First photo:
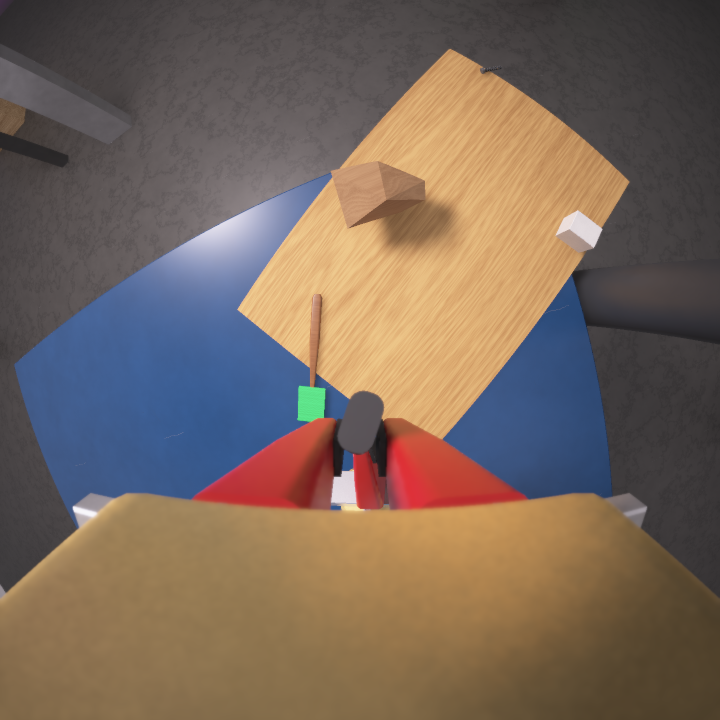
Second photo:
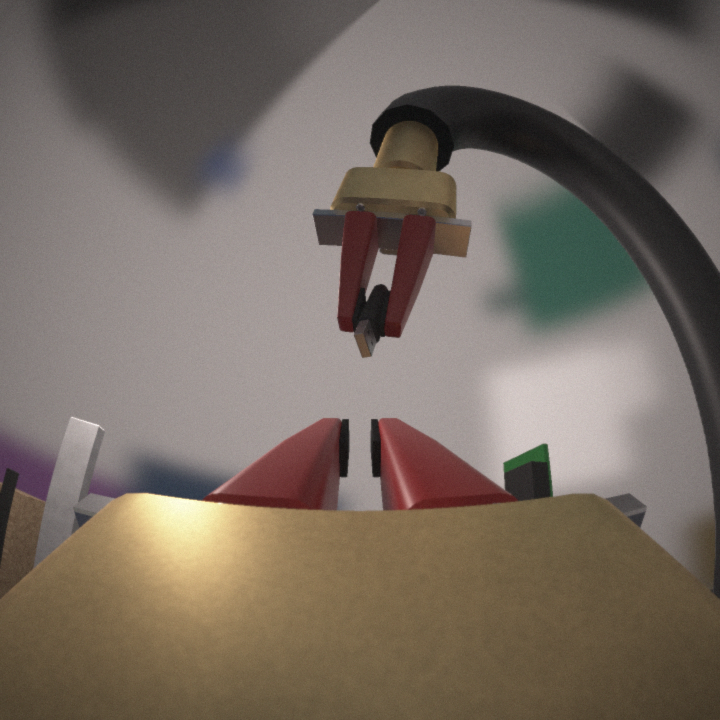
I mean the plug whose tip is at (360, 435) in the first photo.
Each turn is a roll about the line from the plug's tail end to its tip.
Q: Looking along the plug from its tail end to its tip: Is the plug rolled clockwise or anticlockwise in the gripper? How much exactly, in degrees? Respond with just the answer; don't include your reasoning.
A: clockwise, 18 degrees
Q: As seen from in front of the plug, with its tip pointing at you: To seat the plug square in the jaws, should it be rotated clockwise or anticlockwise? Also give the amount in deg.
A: clockwise, 18 degrees
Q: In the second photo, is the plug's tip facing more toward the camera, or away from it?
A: toward
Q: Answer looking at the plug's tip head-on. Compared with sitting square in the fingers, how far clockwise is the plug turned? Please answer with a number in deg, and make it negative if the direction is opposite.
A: -18
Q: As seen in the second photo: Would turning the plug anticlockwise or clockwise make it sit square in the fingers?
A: clockwise
